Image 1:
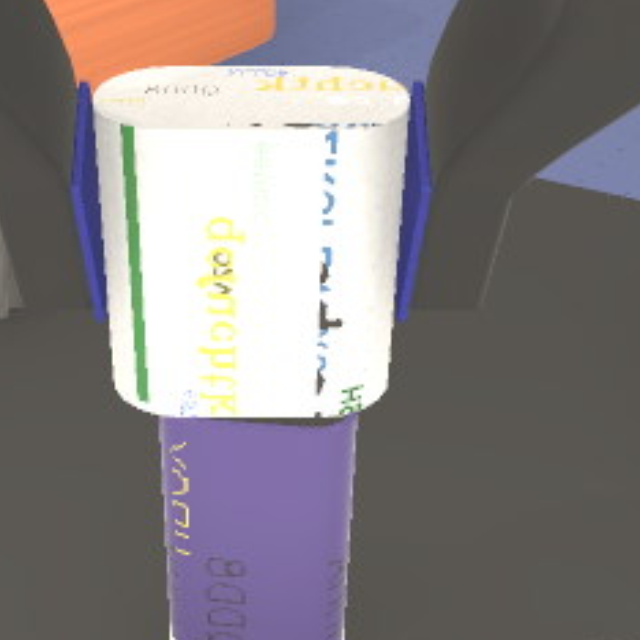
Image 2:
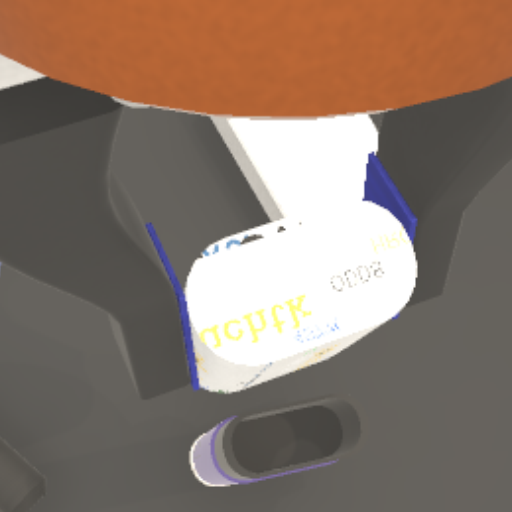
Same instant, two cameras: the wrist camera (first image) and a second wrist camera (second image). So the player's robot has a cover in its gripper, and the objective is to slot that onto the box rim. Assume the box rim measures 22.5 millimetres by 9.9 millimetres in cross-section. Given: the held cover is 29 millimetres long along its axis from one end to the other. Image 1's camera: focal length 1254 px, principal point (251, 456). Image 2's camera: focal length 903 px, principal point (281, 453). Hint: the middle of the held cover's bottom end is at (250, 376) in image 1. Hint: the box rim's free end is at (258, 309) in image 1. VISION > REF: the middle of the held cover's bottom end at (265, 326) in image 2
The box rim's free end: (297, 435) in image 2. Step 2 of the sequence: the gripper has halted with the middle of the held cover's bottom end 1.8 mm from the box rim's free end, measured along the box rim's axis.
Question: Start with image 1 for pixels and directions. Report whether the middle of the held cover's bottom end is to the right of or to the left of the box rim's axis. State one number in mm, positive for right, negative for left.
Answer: -0.8

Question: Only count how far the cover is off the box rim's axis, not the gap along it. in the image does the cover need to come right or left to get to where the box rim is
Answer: right

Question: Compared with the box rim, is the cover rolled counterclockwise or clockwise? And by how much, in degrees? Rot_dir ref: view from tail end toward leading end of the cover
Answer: 8 degrees counterclockwise

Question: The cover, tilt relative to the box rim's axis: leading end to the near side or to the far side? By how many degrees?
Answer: 0 degrees

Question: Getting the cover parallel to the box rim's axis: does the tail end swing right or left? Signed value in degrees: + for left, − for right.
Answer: 0

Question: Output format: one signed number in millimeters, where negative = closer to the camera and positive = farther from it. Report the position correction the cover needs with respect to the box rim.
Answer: 16.6

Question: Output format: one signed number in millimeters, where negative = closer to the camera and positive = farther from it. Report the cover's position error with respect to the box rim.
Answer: -16.6
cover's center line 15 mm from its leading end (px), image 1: (251, 242)
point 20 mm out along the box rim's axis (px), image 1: (259, 140)
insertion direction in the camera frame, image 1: [0.00, 0.80, 0.60]
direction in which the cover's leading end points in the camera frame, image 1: [0.00, 0.80, 0.60]
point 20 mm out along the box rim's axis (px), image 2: (326, 425)
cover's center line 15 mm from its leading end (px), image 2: (282, 306)
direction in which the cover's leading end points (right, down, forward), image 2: [-0.17, 0.04, 0.98]
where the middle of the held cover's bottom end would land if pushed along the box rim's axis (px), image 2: (263, 329)
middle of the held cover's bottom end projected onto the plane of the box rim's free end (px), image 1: (250, 391)
